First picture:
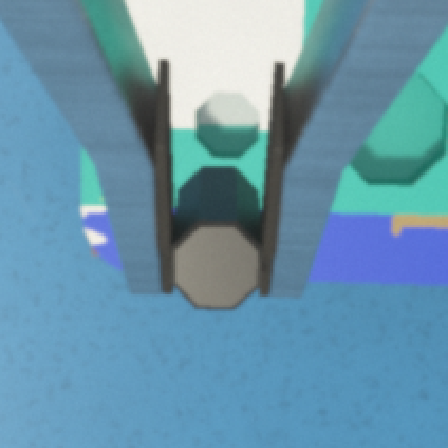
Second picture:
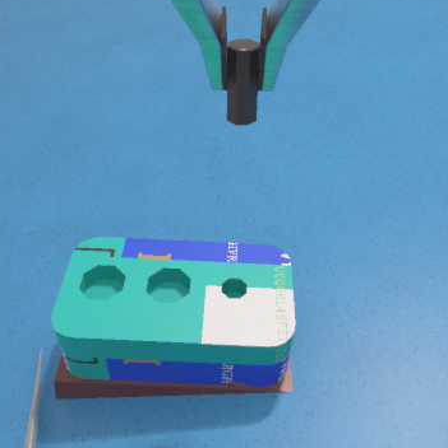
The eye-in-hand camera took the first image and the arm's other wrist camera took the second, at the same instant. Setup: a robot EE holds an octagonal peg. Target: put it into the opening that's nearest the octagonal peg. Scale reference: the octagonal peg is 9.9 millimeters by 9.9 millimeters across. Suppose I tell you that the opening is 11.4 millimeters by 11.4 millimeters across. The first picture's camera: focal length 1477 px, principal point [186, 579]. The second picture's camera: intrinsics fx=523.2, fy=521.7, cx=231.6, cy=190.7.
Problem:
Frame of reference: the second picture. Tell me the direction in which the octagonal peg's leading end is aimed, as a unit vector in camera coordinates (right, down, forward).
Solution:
[-0.01, 0.82, 0.57]
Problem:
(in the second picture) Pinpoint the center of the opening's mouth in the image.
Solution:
[234, 288]
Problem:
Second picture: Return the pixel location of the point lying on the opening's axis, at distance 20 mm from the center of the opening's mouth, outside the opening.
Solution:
[236, 258]
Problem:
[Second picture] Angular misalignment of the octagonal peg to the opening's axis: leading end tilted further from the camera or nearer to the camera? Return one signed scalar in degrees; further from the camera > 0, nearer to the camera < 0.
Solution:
-6.8
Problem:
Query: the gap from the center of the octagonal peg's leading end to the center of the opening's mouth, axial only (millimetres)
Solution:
89 mm
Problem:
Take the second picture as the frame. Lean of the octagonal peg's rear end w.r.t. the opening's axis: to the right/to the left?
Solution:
left
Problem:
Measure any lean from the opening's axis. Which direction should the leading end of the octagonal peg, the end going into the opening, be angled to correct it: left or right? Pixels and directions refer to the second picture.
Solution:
left
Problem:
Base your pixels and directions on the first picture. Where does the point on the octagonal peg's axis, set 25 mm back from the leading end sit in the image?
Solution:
[216, 264]
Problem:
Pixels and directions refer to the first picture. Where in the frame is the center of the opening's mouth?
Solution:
[227, 125]
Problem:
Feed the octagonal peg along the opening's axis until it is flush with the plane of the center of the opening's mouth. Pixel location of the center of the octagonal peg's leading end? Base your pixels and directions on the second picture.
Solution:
[232, 283]
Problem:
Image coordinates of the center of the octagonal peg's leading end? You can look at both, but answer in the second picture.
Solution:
[241, 119]
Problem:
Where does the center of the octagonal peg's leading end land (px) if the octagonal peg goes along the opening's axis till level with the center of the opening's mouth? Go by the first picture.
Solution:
[233, 139]
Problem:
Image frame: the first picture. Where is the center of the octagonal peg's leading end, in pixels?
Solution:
[218, 205]
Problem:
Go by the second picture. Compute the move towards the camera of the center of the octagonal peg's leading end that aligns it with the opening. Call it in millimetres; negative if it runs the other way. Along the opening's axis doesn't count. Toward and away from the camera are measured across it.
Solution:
2
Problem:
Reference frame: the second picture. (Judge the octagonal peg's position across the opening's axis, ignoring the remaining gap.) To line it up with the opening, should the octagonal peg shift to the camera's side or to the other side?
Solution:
the camera's side
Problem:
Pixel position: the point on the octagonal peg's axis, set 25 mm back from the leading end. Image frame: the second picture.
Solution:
[243, 46]
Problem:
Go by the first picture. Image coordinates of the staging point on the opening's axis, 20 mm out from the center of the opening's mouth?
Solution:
[224, 135]
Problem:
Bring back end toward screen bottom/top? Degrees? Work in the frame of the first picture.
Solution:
Toward screen top, 6.8°
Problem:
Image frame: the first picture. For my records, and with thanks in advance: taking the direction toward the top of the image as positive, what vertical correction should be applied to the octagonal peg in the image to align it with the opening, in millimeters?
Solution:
+2 mm
